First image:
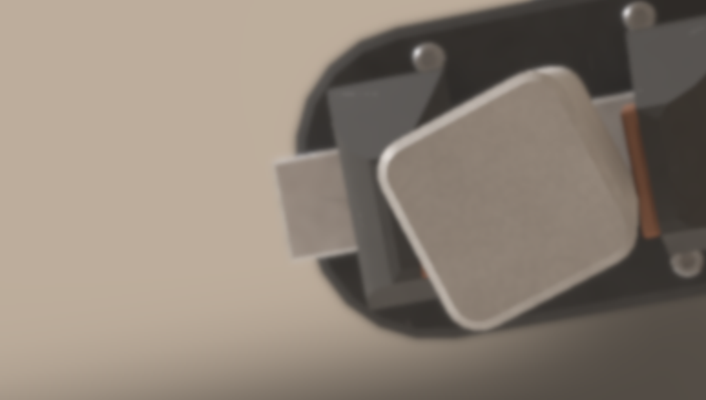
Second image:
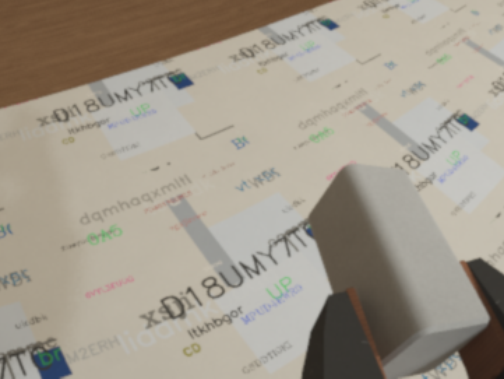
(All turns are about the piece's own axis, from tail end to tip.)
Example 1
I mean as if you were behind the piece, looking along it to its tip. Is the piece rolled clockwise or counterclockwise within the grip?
clockwise
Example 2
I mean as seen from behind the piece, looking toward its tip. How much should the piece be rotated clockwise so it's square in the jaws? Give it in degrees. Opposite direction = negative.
-18
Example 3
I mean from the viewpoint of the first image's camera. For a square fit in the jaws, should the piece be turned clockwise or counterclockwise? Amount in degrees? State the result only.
18° clockwise
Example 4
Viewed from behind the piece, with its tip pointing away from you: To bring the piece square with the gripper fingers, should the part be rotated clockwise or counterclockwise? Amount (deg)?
18° counterclockwise
